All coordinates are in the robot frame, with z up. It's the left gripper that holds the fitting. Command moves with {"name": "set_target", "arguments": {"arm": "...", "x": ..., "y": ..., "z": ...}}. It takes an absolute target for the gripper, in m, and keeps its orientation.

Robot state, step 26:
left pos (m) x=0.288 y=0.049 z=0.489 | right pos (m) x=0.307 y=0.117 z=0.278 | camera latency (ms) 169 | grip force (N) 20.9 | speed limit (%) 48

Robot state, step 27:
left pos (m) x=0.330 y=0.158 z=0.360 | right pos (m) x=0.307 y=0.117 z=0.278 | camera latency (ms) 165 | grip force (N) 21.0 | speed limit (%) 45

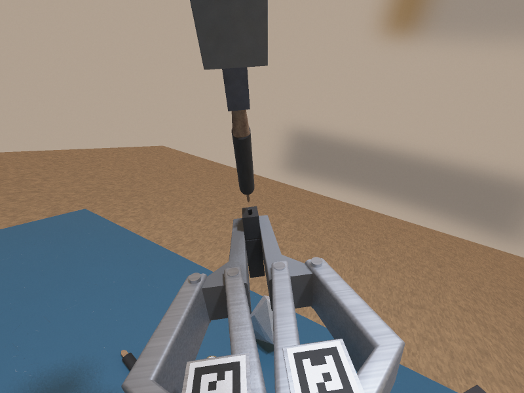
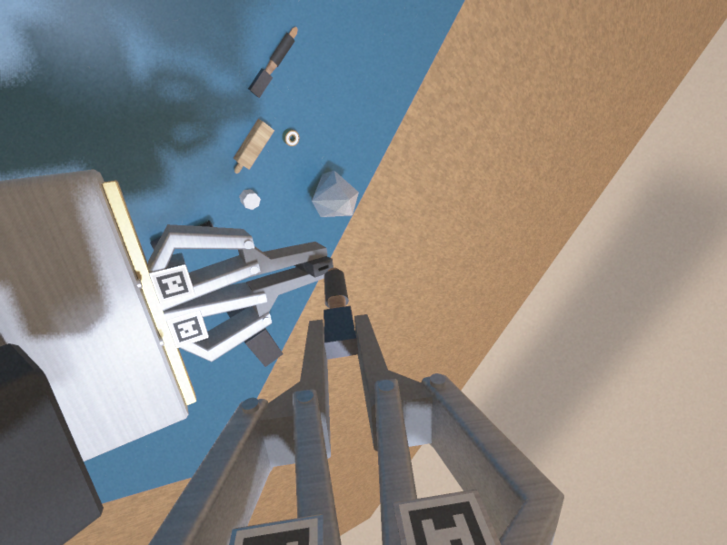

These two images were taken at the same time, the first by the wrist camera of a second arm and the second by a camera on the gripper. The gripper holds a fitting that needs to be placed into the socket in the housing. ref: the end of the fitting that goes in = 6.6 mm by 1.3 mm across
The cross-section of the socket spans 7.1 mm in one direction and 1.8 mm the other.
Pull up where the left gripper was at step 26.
x=0.288 y=0.049 z=0.489
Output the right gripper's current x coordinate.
0.307
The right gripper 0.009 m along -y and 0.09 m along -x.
{"name": "set_target", "arguments": {"arm": "right", "x": 0.217, "y": 0.108, "z": 0.278}}
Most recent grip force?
21.0 N
